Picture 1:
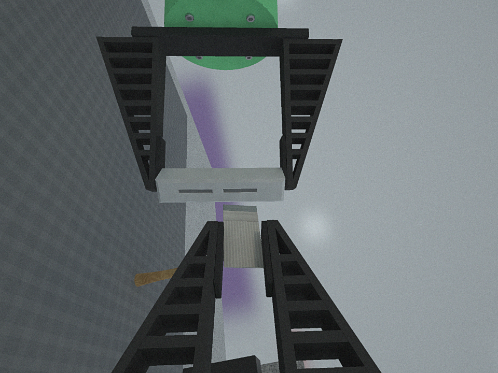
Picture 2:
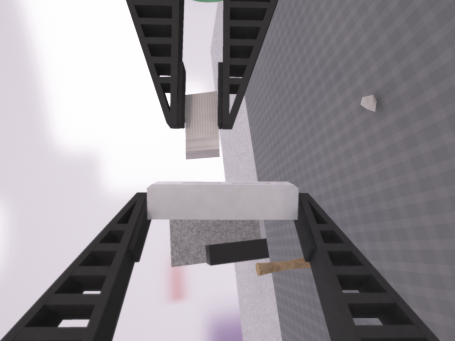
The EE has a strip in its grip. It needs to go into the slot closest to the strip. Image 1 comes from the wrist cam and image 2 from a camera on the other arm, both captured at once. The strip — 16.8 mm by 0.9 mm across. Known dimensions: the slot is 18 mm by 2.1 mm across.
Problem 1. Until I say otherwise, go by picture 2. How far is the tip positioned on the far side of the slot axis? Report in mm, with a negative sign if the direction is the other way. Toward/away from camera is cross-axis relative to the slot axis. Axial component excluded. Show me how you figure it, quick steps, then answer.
Picture 2: tip at x=202, y=158, slot at x=201, y=182
Picture 1: tip at x=239, y=205, slot at x=240, y=190
Let g be the gap along the axis, d the offset away from picture 2's camera, and s the offset to the right in picture 2
s ≈ 0.3 mm
In picture 2 it looks 11.9 mm out along the axis: 0.99 g + 0.14 d = 11.9
In picture 1 it looks 7.5 mm out along the axis: 0.48 g + 0.88 d + 0.08 s = 7.5
Solving: g = 11.7 mm, d = 2.1 mm
Answer: 2.1
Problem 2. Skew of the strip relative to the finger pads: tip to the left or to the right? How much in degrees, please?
right, 3°
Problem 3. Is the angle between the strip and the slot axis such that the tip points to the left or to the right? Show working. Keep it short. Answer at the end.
Tip at x=202, y=158
30 mm back along its center line: x=200, y=100
If it were straight, that would be at x=202, y=94
The difference has a component of 1.6 px to the left
At about 2.06 px/mm, that's 1.6 / 2.06 = 0.8 mm
Its rear end leans asin(0.8 / 30) = 2° that way, so its tip points to the right
Answer: right
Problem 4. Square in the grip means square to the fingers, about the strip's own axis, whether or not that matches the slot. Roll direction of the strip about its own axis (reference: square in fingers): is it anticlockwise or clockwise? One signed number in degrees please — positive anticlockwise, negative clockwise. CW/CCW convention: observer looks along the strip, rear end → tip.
-9
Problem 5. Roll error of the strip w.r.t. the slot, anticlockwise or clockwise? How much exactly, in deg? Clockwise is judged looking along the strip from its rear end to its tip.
clockwise, 8°
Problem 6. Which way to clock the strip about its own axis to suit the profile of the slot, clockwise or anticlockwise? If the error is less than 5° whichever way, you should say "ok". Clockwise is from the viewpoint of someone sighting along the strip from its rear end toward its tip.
anticlockwise
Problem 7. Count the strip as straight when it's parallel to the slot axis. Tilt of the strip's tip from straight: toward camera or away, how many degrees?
Toward, 16°
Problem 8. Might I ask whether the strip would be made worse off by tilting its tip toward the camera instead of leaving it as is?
Yes
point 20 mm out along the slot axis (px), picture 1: x=240, y=211
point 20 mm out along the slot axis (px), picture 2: x=201, y=140
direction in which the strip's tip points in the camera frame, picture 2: [0.05, 0.98, -0.18]
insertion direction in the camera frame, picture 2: [-0.01, 1.00, 0.08]
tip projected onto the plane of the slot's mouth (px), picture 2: x=202, y=182
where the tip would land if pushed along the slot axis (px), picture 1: x=239, y=194
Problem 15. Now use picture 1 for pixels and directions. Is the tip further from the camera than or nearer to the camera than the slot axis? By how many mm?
further, 2.2 mm
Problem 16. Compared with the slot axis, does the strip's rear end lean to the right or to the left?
right
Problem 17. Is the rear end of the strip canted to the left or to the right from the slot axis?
right
